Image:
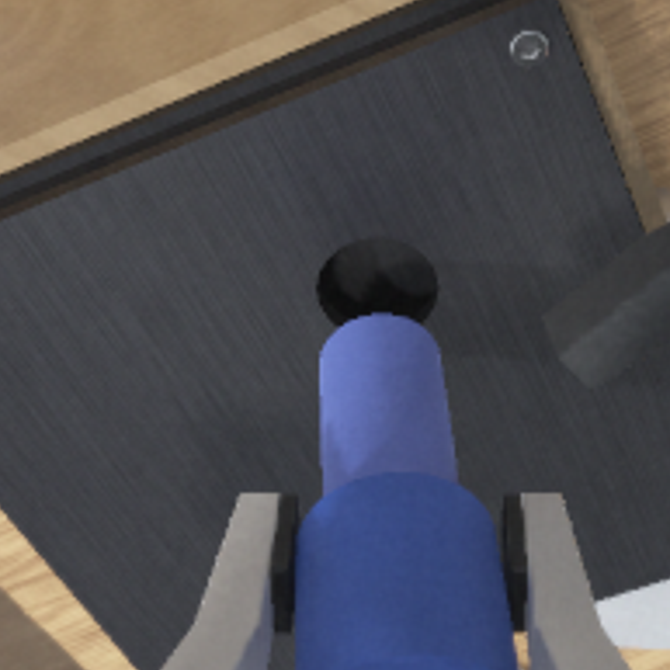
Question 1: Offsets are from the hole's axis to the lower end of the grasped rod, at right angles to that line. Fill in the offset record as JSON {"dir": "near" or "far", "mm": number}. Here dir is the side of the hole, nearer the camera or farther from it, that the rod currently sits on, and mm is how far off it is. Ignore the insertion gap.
{"dir": "far", "mm": 2.7}
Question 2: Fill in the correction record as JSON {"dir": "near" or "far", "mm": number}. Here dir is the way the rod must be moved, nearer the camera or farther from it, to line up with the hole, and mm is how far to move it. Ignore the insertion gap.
{"dir": "near", "mm": 2.7}
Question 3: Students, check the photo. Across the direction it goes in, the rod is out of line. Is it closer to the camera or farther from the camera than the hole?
Farther
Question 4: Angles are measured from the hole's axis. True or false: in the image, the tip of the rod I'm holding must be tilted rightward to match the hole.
True
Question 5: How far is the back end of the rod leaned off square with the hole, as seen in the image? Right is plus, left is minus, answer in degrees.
2°
